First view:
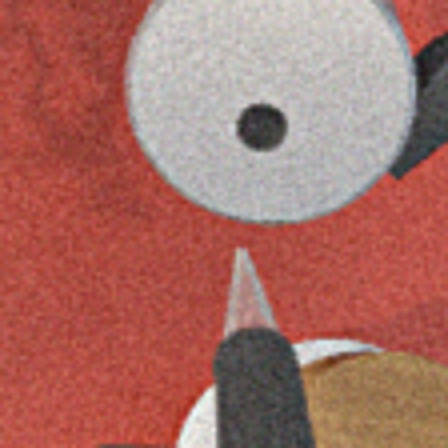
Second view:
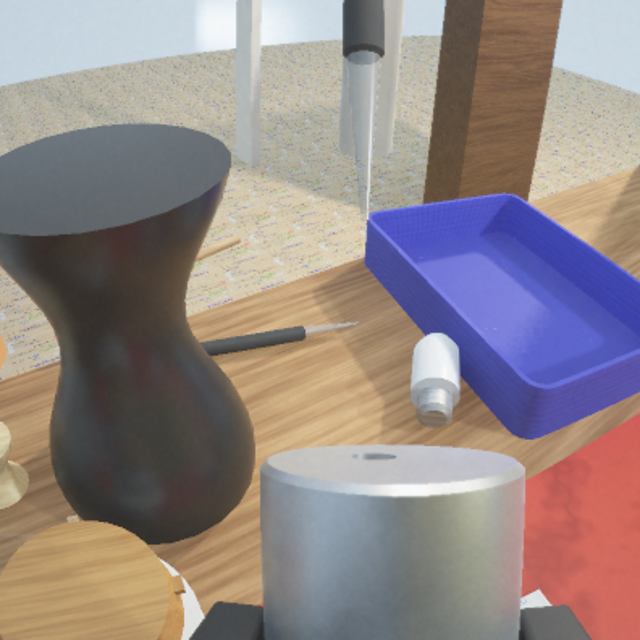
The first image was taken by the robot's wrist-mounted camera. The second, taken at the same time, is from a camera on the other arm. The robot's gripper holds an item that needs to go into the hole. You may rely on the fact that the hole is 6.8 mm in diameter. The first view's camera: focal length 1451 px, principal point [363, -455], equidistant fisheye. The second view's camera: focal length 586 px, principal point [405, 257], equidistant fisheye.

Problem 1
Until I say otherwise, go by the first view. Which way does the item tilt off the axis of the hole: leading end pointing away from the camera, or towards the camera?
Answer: away
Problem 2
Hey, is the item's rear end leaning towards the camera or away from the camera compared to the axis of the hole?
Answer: towards
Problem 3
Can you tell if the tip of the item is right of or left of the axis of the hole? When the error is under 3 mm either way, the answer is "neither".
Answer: neither
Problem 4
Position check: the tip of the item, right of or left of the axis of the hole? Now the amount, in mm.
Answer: left, 0.6 mm
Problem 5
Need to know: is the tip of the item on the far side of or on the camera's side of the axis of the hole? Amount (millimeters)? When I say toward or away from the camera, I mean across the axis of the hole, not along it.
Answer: far side, 3.8 mm
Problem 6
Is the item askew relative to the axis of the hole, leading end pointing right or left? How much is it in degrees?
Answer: left, 4°
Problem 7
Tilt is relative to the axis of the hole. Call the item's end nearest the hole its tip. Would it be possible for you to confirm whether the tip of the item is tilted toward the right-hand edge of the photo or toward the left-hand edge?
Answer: It is tilted toward the left-hand edge.
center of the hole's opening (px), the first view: [262, 127]
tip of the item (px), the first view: [241, 253]
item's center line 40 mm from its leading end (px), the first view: [262, 415]
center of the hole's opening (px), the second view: [373, 456]
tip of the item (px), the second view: [365, 220]
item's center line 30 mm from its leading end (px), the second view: [363, 50]
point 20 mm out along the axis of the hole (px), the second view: [375, 324]
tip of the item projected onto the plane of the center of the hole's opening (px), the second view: [361, 453]
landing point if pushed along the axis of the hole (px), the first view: [254, 154]
